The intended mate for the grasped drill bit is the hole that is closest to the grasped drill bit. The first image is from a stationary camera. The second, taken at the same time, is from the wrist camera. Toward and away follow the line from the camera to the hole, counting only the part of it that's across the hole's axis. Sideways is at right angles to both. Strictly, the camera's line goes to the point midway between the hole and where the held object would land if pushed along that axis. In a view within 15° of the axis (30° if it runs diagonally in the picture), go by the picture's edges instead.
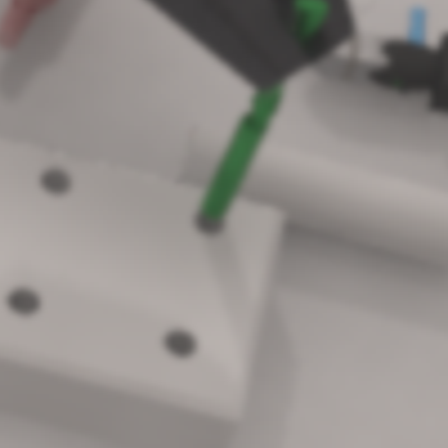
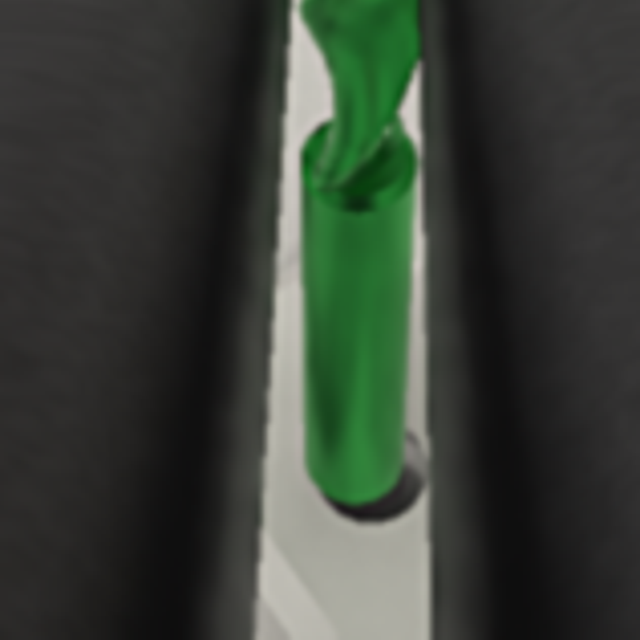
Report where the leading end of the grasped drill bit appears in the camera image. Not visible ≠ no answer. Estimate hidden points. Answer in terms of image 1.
(213, 208)
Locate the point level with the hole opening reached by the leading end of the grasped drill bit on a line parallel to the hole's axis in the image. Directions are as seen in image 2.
(353, 479)
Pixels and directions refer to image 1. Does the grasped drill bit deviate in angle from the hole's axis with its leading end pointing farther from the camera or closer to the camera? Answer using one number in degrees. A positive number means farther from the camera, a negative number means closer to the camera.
+1
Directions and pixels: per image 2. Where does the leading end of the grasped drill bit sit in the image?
(354, 459)
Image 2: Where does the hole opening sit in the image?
(371, 468)
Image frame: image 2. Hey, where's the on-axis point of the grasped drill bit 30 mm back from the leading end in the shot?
(359, 129)
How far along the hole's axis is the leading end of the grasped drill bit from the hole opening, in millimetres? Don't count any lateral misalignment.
2.5 mm
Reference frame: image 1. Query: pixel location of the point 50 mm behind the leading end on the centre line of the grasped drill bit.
(291, 47)
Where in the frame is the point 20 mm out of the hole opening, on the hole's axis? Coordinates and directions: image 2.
(377, 286)
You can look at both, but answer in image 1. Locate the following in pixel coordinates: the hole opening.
(209, 221)
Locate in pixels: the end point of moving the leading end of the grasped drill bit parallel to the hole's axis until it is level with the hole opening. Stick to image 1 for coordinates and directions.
(210, 216)
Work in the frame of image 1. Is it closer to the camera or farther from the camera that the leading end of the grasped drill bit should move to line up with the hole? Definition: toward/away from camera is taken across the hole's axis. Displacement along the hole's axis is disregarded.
Closer
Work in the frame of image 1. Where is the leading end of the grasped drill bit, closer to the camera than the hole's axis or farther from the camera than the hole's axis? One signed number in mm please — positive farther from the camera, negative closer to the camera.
+1.2
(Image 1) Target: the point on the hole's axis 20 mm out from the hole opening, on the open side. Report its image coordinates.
(234, 156)
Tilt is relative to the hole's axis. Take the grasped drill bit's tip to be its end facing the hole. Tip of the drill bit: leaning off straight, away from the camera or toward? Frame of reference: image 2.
Toward
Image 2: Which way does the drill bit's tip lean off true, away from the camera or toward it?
Toward
